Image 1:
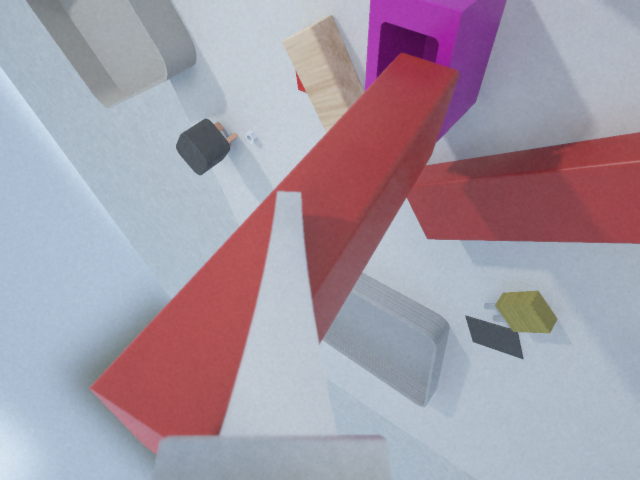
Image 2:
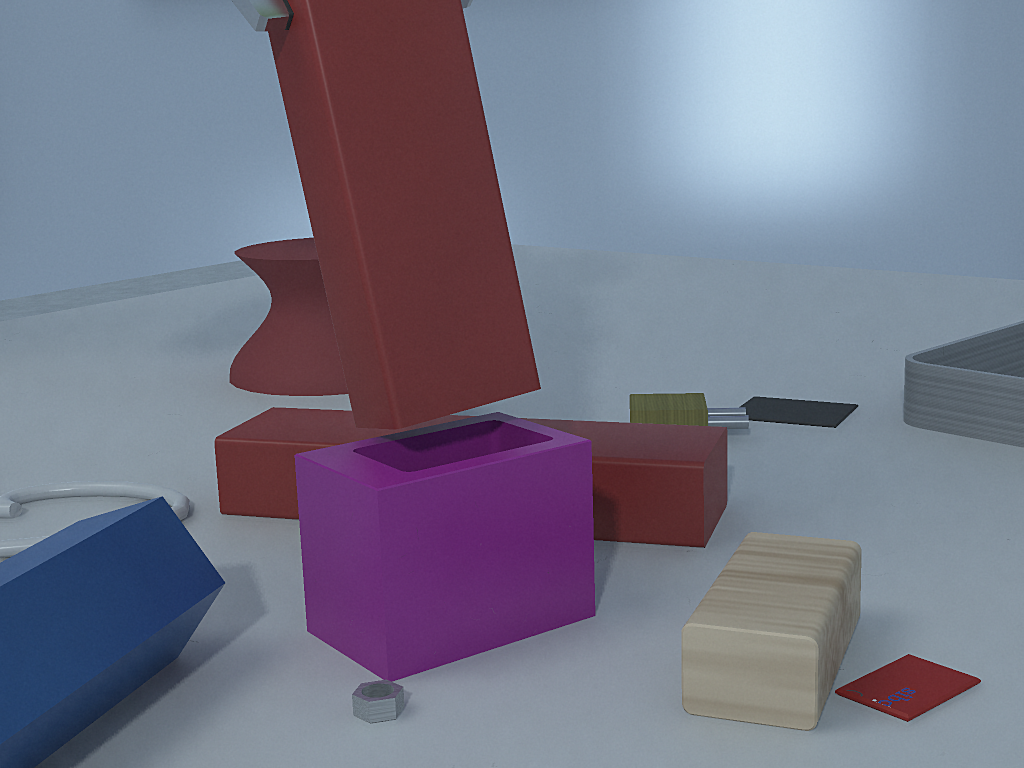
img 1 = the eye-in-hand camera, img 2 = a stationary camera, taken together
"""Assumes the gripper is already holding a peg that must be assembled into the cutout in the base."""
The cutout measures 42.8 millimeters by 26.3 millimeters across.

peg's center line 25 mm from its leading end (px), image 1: (393, 139)
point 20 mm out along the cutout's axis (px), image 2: (450, 363)
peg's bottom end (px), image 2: (448, 407)
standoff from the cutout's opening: 0.6 cm
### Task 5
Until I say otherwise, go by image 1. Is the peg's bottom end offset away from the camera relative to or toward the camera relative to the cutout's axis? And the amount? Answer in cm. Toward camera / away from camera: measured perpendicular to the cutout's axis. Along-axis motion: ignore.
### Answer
toward, 0.1 cm
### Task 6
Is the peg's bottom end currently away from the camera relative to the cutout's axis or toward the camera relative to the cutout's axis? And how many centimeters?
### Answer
toward, 0.1 cm
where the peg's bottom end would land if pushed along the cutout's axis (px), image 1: (423, 102)
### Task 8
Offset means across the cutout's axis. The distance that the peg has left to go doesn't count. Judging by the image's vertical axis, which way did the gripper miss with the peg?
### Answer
Down
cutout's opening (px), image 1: (402, 80)
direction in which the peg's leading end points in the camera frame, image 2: [0.20, 0.97, 0.11]
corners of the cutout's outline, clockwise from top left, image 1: (381, 20), (440, 39), (421, 133), (373, 112)
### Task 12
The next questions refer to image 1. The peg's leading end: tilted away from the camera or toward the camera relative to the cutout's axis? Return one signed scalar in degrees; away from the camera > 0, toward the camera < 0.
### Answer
+9.7
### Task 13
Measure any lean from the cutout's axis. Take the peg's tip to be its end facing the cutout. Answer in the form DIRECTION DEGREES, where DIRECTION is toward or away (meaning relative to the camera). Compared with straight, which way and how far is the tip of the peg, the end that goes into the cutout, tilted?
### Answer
away 9.7
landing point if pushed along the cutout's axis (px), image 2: (449, 431)
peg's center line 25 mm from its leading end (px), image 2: (427, 309)
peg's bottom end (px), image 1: (415, 109)
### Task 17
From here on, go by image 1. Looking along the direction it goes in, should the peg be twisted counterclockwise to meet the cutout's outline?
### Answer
Yes.
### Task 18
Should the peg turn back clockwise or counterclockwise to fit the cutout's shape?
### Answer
counterclockwise
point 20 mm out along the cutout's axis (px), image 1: (375, 102)
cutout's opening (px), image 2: (453, 444)
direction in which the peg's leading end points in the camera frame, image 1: [0.47, -0.65, 0.59]
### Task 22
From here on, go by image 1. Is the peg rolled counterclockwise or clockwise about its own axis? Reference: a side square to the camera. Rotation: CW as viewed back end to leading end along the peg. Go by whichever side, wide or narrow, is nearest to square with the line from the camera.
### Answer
counterclockwise
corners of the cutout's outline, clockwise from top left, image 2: (348, 450), (494, 419), (557, 438), (407, 473)
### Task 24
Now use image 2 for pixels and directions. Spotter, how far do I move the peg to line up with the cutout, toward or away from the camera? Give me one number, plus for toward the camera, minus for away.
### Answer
+13 mm
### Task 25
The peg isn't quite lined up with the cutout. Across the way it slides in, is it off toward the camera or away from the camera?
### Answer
away
